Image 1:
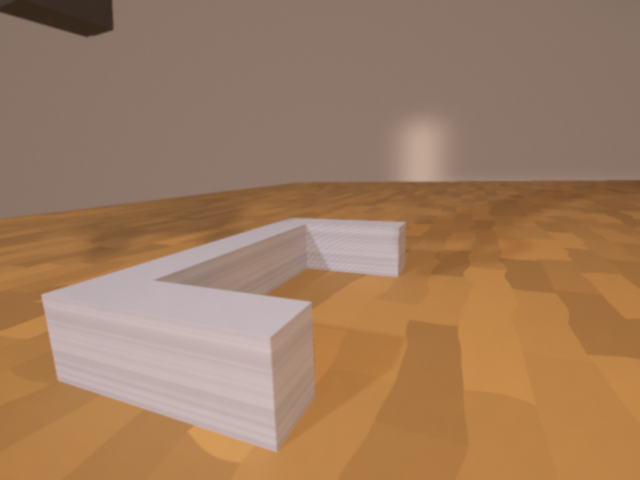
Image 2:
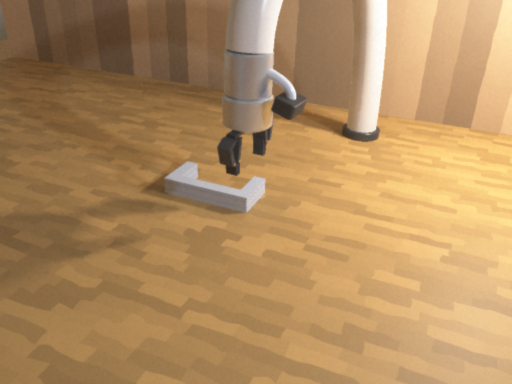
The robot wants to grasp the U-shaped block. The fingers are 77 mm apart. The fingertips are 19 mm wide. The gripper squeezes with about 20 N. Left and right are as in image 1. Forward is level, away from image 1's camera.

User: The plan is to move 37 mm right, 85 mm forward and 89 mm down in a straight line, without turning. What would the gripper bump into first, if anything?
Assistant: Nothing
